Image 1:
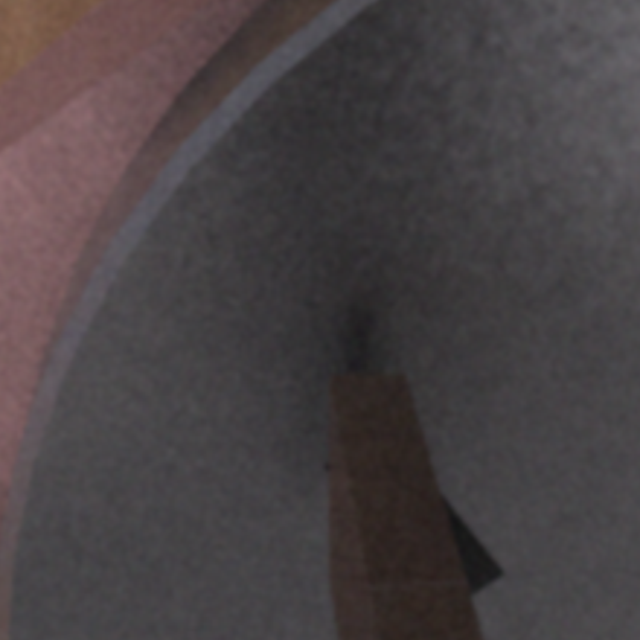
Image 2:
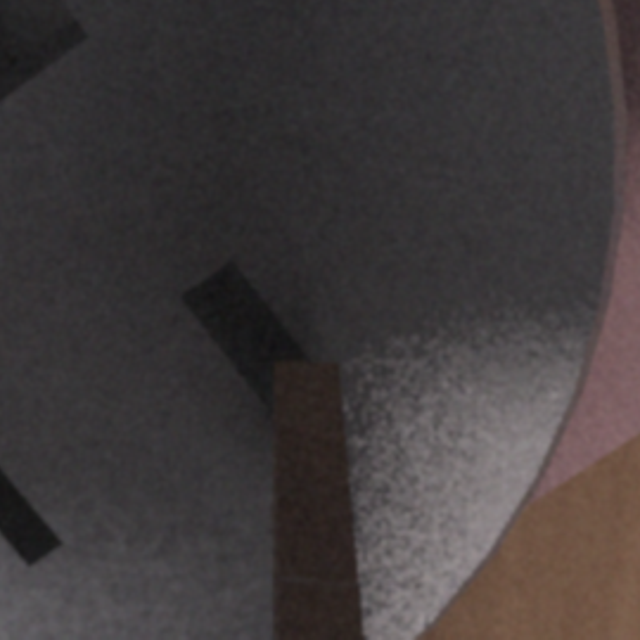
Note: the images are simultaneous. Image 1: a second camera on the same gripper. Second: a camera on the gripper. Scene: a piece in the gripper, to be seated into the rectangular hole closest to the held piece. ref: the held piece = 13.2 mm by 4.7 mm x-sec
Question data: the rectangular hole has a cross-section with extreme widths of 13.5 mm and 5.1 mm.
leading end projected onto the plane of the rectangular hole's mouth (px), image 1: x=362, y=439
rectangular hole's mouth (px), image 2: x=257, y=344

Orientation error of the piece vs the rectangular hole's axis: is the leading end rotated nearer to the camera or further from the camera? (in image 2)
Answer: nearer

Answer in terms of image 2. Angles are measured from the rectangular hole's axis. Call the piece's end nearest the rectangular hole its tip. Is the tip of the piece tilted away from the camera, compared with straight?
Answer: No
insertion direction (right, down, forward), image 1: [0.00, -0.25, 0.97]

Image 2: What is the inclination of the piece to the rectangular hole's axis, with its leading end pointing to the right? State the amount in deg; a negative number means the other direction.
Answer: 3

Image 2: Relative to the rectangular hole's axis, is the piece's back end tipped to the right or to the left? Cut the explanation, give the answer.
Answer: left

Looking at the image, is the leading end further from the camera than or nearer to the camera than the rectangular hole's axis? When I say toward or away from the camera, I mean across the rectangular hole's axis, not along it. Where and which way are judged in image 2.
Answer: further
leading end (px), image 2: x=304, y=437
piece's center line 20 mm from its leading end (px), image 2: x=312, y=602

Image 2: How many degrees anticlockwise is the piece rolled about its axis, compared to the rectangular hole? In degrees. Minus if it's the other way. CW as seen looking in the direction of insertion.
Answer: -36
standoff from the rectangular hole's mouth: 0.43 cm
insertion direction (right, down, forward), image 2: [0.00, -0.24, 0.97]

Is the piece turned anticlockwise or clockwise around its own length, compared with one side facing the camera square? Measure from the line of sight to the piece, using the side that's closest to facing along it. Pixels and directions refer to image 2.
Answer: clockwise
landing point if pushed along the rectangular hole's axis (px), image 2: x=300, y=412
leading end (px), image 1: x=365, y=472
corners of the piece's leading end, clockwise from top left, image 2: x=274, y=359, x=338, y=360, x=333, y=514, x=271, y=512

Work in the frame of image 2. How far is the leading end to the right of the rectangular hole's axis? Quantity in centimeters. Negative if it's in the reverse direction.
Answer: 0.26

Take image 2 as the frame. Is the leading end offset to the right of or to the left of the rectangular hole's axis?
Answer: right
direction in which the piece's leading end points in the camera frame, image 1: [-0.05, -0.18, 0.98]
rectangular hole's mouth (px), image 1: x=414, y=520
